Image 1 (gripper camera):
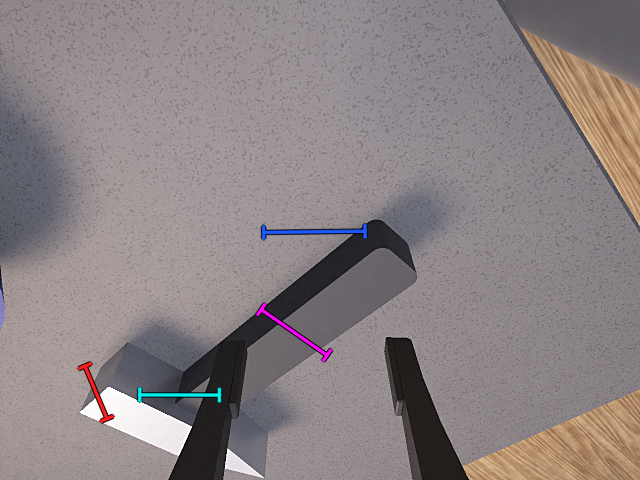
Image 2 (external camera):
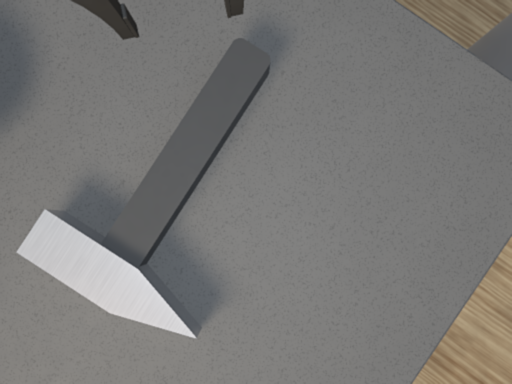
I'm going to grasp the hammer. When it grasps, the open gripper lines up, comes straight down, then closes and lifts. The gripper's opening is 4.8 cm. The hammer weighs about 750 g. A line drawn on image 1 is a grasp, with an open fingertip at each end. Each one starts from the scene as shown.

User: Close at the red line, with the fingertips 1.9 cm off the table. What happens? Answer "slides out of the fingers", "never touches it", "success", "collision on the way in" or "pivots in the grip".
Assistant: slides out of the fingers

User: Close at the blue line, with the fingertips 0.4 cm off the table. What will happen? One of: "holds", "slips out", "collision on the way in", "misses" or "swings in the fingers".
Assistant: collision on the way in
